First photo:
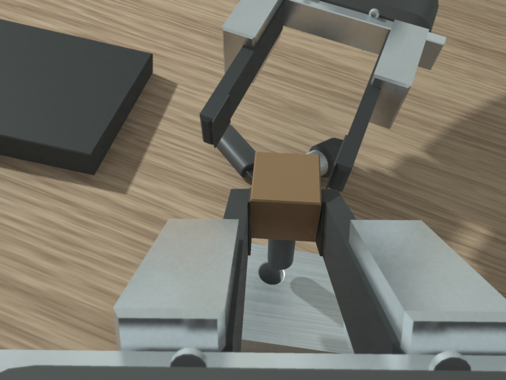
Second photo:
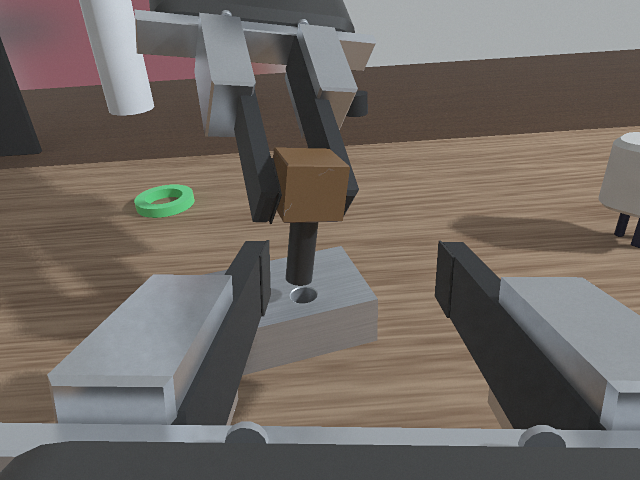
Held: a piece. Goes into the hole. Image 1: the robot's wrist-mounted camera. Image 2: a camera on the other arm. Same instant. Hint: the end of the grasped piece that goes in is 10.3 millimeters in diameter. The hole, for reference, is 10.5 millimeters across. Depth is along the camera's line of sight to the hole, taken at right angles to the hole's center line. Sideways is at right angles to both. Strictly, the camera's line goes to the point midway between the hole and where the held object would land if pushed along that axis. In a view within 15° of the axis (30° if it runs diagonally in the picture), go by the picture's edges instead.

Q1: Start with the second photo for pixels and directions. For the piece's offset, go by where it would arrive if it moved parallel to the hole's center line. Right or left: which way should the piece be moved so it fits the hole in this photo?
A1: right
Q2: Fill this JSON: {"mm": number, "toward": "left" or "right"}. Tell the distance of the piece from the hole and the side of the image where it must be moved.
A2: {"mm": 1.3, "toward": "right"}
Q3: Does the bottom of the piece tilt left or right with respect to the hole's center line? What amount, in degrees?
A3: left, 9°
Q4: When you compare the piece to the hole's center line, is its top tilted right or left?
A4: right
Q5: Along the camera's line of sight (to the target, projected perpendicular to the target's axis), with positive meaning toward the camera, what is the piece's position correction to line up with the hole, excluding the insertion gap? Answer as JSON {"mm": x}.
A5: {"mm": -1.8}
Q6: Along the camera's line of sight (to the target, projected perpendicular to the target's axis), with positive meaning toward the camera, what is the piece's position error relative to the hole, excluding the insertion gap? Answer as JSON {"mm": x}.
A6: {"mm": 1.8}
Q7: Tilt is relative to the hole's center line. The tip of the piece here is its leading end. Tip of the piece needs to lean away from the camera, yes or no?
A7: Yes
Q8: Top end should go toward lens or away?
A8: toward
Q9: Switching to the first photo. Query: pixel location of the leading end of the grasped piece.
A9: [280, 258]
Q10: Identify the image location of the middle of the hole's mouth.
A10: [271, 272]
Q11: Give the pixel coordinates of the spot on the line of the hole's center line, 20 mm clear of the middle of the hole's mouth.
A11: [282, 244]
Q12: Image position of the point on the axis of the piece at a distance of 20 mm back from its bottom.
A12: [282, 229]
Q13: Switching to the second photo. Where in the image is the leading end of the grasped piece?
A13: [298, 278]
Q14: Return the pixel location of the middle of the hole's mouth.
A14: [303, 294]
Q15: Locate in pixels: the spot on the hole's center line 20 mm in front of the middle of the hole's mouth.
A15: [299, 251]
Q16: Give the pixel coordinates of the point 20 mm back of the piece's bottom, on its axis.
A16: [303, 231]
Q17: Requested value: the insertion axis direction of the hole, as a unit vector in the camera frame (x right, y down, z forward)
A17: [0.06, 0.86, 0.51]
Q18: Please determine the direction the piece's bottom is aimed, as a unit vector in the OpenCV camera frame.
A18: [-0.10, 0.90, 0.43]
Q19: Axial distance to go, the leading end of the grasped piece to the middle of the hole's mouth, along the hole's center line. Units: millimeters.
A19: 9.0 mm
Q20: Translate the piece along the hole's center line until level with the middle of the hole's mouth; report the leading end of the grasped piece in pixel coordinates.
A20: [300, 297]
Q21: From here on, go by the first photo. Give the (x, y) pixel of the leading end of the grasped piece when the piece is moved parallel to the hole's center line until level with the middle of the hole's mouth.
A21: [275, 270]
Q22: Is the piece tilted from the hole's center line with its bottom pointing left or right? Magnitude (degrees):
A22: right, 9°
